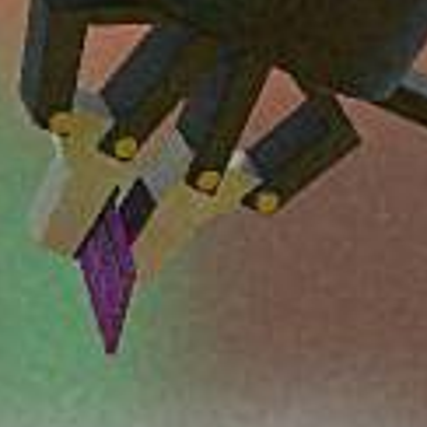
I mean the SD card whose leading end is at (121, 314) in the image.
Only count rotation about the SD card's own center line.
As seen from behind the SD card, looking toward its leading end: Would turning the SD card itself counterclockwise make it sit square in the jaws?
yes
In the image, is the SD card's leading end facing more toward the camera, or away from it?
toward
